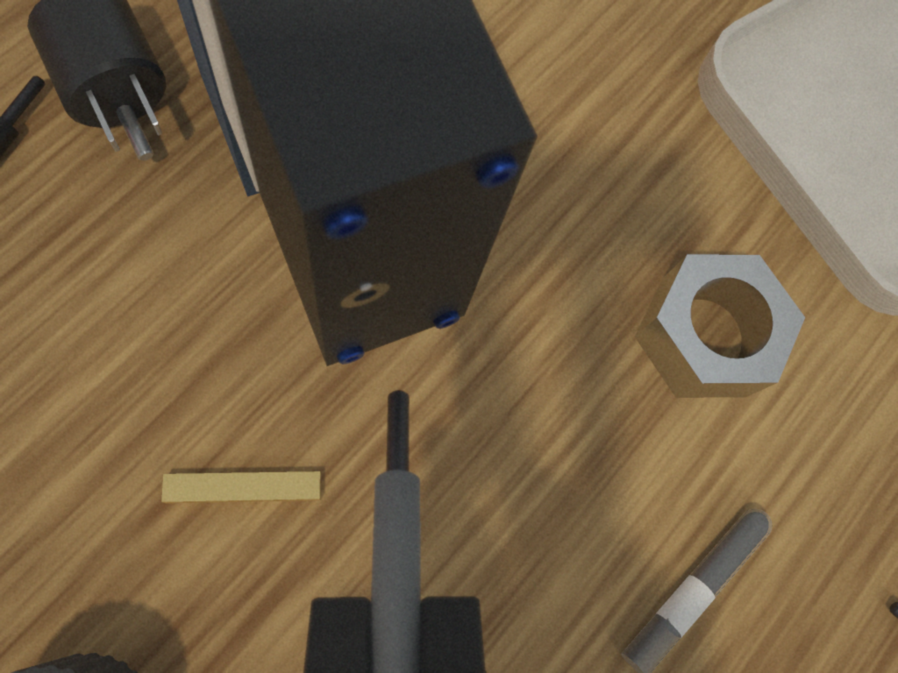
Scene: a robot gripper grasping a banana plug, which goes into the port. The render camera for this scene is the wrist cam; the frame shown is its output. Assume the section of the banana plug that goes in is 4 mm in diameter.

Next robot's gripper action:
Swing the banana plug's rear end 19° right and 26° away from the camera, pivoting on its tip. Shift the banana plug 1.2 mm right and 8.5 mm towards the camera. Then slide it straight in.
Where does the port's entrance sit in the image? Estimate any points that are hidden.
[365, 295]
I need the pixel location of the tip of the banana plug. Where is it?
[398, 394]
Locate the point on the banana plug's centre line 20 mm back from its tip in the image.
[397, 491]
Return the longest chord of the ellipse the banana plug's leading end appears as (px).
15
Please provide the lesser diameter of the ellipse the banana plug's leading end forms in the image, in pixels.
8
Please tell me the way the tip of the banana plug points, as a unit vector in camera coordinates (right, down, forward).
[-0.03, -0.79, 0.61]
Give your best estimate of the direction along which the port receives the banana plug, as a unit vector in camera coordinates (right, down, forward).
[-0.38, -0.90, 0.22]
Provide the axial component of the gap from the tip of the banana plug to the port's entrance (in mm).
17.6
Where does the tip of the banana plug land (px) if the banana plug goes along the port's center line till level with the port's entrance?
[364, 310]
